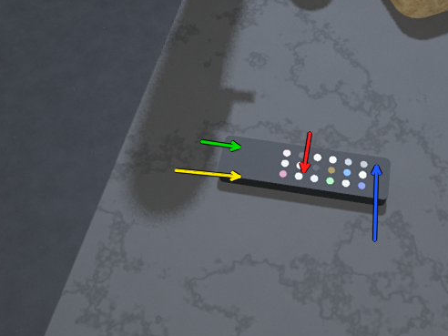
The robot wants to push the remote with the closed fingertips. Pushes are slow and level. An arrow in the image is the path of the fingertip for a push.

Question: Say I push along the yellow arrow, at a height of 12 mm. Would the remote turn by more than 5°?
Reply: No.
